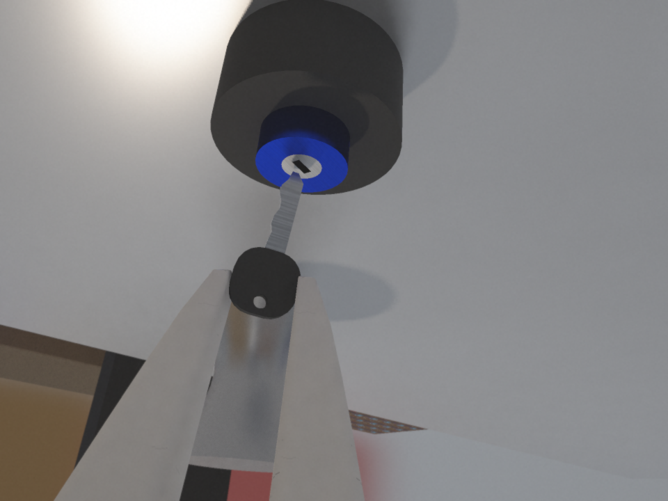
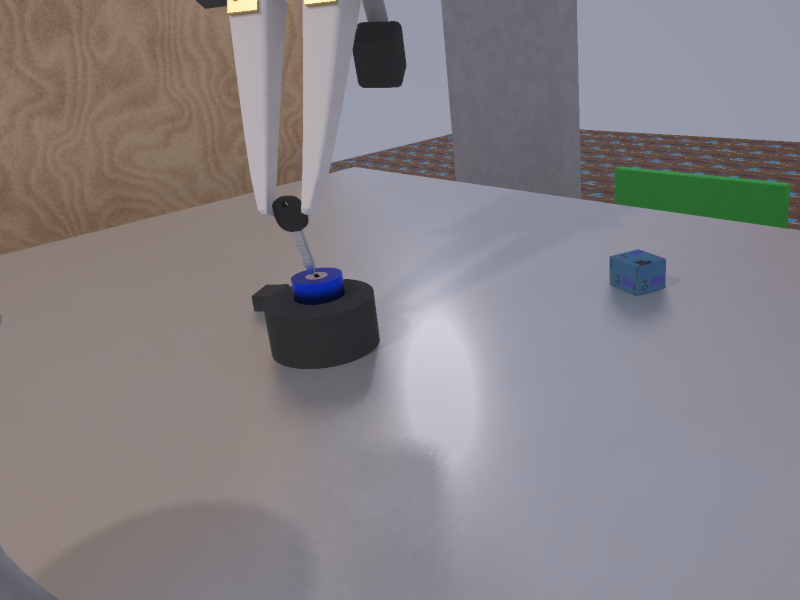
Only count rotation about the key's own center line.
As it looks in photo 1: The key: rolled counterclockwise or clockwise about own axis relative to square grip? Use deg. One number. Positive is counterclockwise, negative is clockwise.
-14

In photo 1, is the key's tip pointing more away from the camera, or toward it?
away
